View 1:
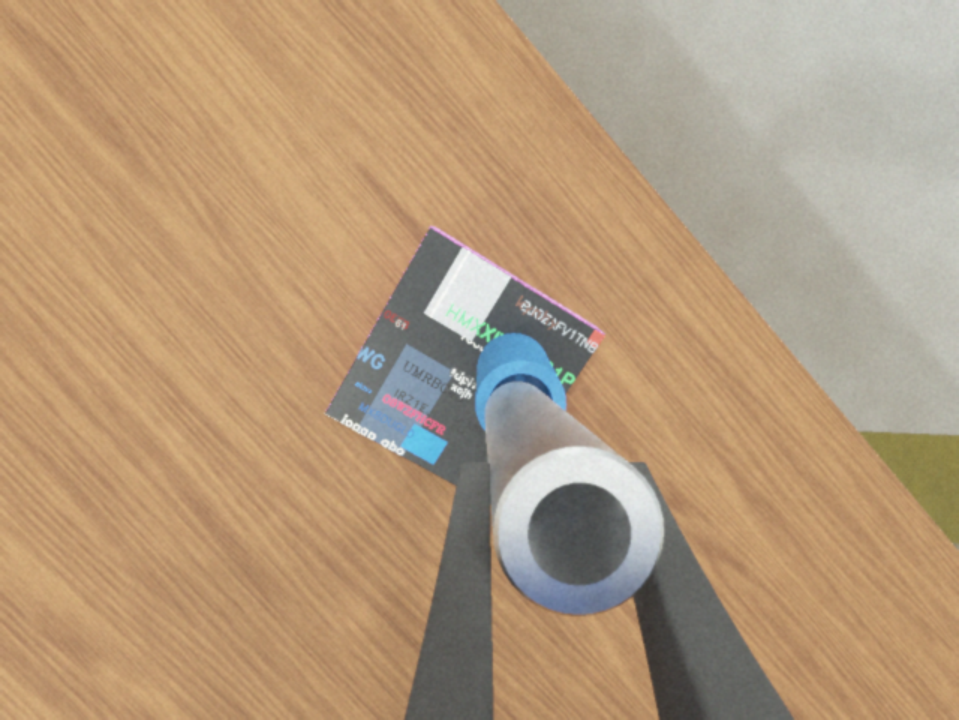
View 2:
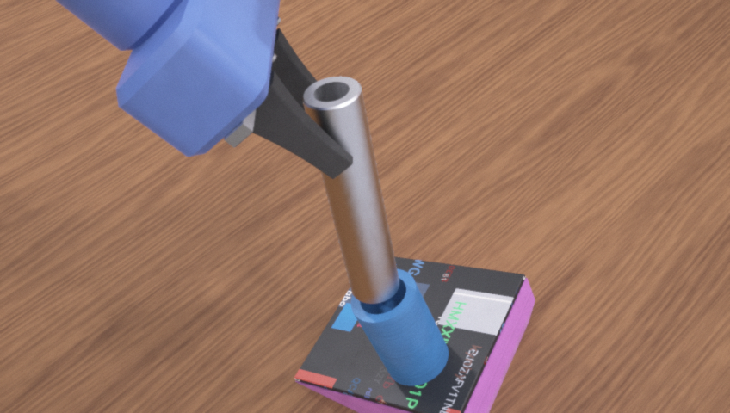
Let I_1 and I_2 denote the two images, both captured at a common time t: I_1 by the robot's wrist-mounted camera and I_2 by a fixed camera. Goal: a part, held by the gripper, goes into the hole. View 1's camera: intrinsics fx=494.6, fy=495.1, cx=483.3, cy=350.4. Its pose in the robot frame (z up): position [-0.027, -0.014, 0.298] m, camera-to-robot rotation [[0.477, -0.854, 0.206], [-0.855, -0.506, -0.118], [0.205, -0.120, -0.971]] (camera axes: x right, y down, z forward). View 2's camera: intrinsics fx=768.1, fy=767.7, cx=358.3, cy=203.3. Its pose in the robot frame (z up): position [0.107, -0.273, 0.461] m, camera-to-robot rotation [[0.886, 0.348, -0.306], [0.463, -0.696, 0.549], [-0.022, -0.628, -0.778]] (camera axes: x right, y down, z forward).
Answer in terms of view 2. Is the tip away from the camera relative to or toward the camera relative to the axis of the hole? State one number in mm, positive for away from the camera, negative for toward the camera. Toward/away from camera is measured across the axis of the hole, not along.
2
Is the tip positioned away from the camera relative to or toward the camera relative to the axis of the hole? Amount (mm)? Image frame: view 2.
2 mm away
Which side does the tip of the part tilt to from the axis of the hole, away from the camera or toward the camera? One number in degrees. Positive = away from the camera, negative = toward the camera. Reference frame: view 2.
4
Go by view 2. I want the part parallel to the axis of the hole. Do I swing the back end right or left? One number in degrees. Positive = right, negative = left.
-11
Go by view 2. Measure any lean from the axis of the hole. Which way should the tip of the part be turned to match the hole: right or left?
Right
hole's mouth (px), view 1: [520, 404]
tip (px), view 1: [517, 414]
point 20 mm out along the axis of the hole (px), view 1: [524, 421]
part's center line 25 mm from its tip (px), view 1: [522, 424]
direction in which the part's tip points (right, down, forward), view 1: [-0.01, -0.02, 1.00]
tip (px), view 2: [375, 285]
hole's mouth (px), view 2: [382, 294]
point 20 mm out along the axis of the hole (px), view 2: [370, 271]
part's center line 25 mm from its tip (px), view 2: [368, 253]
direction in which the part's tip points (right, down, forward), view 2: [0.17, 0.75, 0.63]
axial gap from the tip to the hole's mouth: 7 mm
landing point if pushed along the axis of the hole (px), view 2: [379, 293]
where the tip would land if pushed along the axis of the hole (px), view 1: [516, 408]
